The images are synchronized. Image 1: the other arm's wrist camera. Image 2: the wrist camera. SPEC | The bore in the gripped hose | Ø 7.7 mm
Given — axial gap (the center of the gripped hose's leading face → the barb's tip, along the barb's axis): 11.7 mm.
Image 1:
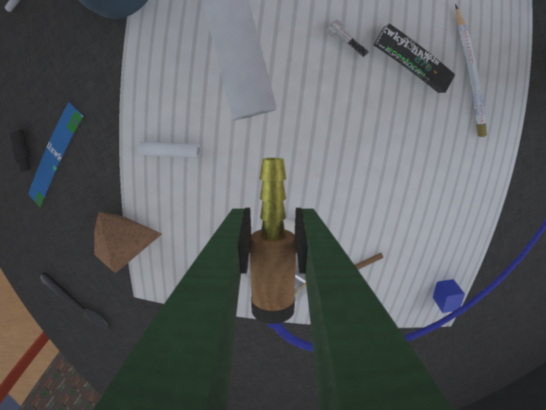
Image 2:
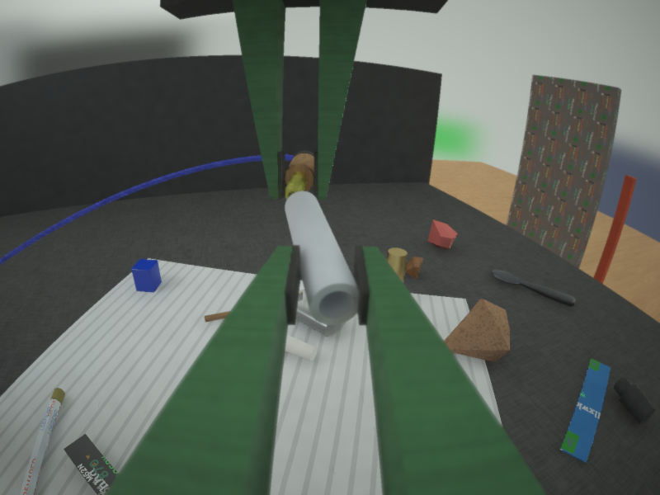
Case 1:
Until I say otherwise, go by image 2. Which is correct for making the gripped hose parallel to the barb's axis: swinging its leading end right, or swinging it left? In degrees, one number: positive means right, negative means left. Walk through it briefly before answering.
Leading end at [301, 206]
50 mm back along its center line: [331, 291]
If it were straight, that would be at [278, 286]
The difference has a component of 52.1 px right
At about 4.36 px/mm, that's 52.1 / 4.36 = 11.9 mm
Its rear end leans asin(11.9 / 50) = 14° that way, so its leading end points left
So: 14
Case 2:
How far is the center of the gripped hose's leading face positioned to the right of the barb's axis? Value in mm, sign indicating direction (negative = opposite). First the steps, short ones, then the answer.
Leading end at [301, 206], barb at [292, 195]
Gap along the axis ≈ 11.7 mm
Pushed straight on, it lands at [304, 195]
Its miss has a component of 11.3 px right
Scale that way ≈ 2.61 px/mm
Offset = 11.3 / 2.61 = 4.3 mm
So: 4.3
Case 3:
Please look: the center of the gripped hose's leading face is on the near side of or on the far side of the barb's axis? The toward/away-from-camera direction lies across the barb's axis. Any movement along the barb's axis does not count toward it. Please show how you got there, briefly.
Image 2: leading end at [301, 206], barb at [292, 195]
Image 1: leading end at [255, 115], barb at [273, 159]
Let g be the gap along the axis, d the offset away from image 2's camera, and s the offset to the right in image 2
s ≈ 4.3 mm
In image 2 it looks 2.4 mm out along the axis: 0.36 g + 0.93 d - 0.04 s = 2.4
In image 1 it looks 11.5 mm out along the axis: 0.99 g + 0.15 d + 0.05 s = 11.5
Solving: g = 11.7 mm, d = -1.7 mm
So: Near side
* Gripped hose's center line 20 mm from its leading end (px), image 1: [236, 43]
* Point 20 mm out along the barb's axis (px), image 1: [273, 83]
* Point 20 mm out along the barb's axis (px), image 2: [284, 215]
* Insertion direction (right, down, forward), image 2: [0.03, -0.47, 0.88]
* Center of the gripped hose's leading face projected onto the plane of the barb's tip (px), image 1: [255, 159]
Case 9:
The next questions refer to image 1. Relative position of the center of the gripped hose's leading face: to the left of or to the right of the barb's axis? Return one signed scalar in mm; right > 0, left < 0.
-4.7
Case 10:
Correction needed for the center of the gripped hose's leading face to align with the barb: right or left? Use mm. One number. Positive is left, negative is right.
-4.7
